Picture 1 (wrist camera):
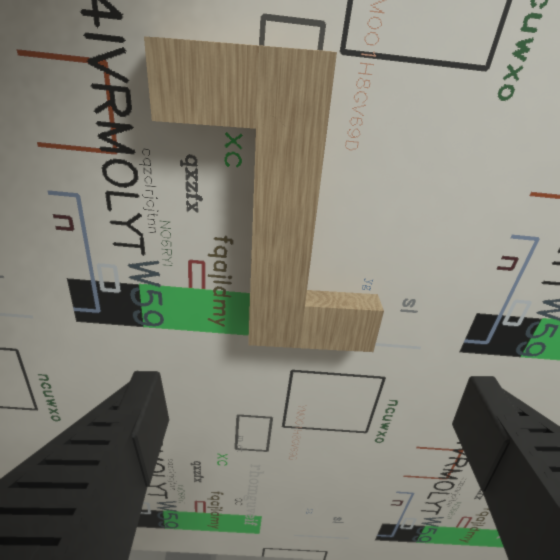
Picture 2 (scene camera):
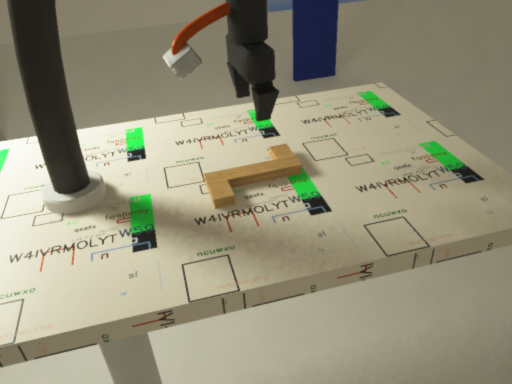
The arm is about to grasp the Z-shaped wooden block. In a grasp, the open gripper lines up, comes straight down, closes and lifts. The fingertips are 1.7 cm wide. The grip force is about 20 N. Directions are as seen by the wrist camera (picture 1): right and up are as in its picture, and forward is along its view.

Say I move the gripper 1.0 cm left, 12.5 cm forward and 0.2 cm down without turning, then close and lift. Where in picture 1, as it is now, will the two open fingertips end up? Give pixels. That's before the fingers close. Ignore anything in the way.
(210, 337) and (346, 340)

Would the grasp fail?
Yes.

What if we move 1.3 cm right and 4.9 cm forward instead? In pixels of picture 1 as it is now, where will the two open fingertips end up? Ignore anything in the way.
(234, 359) and (436, 363)

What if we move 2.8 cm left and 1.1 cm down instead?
(65, 437) and (359, 441)

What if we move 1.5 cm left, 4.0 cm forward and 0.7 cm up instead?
(157, 347) and (372, 350)

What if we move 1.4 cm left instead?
(116, 396) and (410, 400)

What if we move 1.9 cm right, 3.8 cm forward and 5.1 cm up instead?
(246, 229) and (462, 232)

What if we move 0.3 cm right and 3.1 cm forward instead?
(200, 370) and (428, 373)

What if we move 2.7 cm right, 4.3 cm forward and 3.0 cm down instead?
(268, 439) and (478, 443)
